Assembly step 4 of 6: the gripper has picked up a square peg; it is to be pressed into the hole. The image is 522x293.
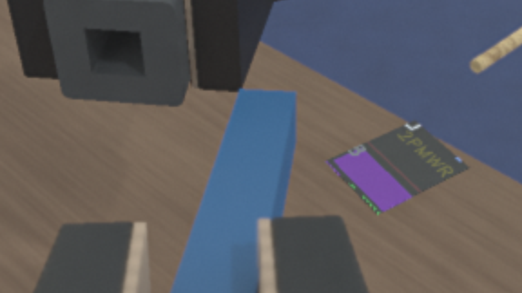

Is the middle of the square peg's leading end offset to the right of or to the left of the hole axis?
Right

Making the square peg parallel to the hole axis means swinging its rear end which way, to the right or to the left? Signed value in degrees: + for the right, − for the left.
3

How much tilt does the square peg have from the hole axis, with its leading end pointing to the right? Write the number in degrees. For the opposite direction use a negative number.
3

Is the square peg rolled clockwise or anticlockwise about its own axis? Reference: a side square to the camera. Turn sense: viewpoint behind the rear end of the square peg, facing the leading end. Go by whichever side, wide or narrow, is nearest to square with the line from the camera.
Anticlockwise

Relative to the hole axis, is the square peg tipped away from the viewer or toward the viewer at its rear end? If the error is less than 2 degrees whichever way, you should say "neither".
Toward

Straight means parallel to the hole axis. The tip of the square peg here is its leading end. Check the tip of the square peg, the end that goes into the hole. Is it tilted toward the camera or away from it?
Away from it

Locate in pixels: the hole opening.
(115, 53)

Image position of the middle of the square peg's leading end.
(268, 115)

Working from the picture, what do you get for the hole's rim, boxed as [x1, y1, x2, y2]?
[83, 28, 145, 77]

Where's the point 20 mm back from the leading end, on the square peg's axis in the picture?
(248, 192)

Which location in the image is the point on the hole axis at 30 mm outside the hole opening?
(47, 203)

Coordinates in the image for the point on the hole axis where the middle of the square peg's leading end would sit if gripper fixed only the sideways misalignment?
(103, 80)

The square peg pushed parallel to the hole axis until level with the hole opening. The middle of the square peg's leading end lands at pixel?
(273, 87)
